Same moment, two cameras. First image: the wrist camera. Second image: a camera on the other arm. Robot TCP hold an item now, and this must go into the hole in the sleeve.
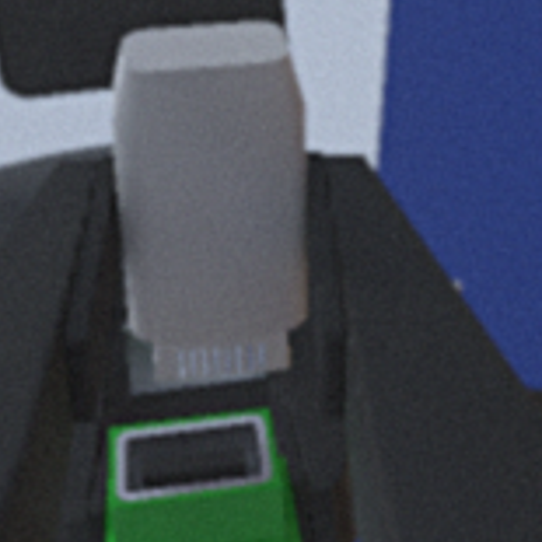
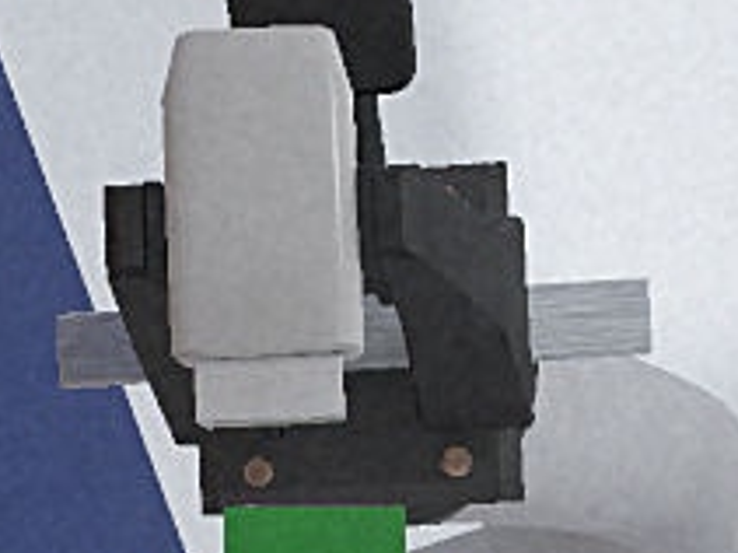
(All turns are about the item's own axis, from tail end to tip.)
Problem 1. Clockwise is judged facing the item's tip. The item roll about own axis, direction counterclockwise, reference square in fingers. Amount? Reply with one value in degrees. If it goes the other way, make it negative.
-6.2
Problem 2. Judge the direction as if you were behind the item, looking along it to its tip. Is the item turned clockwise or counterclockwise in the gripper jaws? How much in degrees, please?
6.2° counterclockwise
